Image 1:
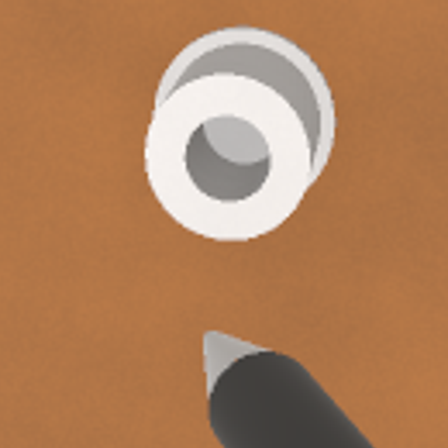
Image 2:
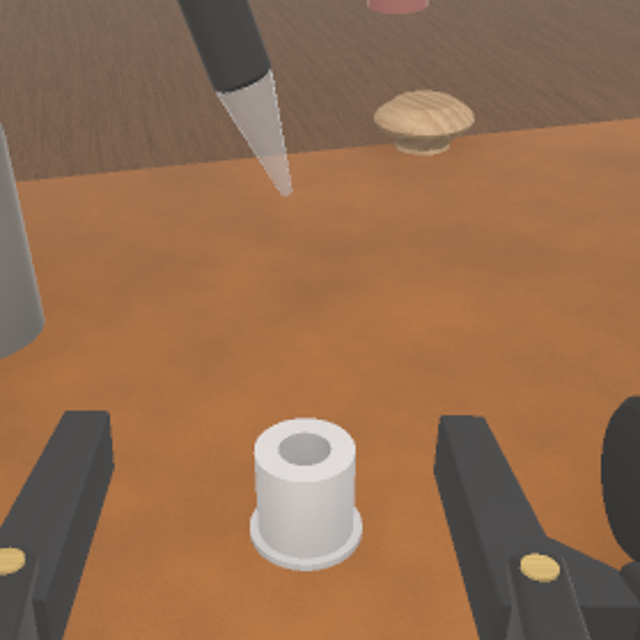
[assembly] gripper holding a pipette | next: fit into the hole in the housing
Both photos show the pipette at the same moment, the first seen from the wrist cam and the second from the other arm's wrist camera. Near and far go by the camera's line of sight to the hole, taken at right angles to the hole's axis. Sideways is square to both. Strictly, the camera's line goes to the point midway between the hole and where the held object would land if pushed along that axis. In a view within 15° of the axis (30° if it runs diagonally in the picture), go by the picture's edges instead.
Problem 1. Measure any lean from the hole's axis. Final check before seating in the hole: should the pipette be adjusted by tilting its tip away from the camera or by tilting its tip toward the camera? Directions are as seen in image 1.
It should be adjusted by tilting its tip 8.8° toward the camera.
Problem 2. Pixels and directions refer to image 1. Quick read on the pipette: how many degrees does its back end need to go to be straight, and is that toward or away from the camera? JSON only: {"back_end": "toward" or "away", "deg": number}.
{"back_end": "away", "deg": 8.8}
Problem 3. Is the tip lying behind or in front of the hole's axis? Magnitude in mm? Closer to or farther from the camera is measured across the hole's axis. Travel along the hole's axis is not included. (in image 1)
4.5 mm behind
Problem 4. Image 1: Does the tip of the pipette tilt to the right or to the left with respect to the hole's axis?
Left
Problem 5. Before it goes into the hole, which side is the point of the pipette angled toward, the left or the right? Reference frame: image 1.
It's angled toward the left.
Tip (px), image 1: (212, 339)
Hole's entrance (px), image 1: (227, 159)
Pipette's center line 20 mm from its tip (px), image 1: (257, 398)
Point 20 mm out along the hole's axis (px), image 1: (210, 197)
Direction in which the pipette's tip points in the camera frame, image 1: [-0.29, -0.42, 0.86]
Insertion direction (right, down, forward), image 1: [0.04, -0.45, 0.89]
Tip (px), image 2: (287, 193)
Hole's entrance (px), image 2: (304, 448)
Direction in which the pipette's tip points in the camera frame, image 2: [0.36, 0.77, 0.53]
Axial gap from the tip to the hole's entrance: 55.3 mm
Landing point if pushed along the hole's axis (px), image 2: (292, 428)
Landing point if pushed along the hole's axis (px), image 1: (258, 208)
